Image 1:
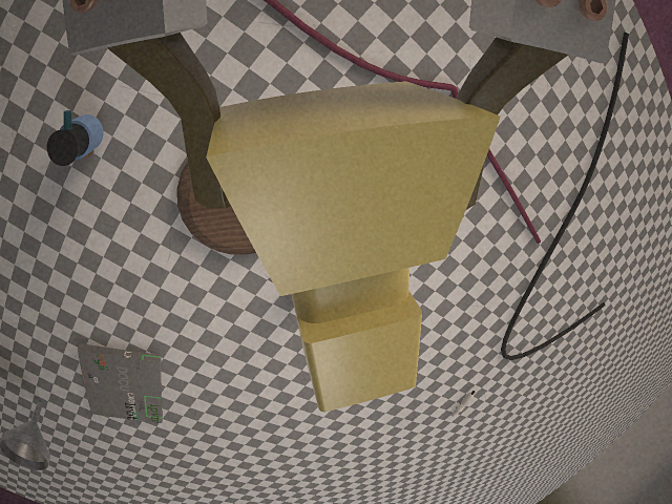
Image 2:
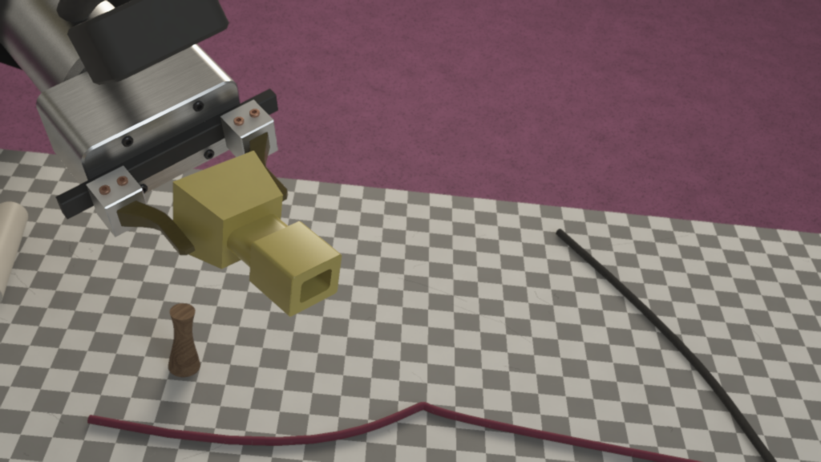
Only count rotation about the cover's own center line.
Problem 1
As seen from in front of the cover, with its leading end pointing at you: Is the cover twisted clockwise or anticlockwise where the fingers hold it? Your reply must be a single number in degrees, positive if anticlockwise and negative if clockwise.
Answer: -14

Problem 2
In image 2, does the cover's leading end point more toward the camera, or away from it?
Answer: toward

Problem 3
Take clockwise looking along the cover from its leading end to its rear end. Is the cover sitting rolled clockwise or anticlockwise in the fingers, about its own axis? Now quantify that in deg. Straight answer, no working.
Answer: 14° clockwise

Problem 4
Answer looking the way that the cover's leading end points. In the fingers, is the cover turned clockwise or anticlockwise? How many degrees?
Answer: 14° anticlockwise

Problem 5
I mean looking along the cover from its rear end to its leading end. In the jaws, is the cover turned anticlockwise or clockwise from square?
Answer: anticlockwise
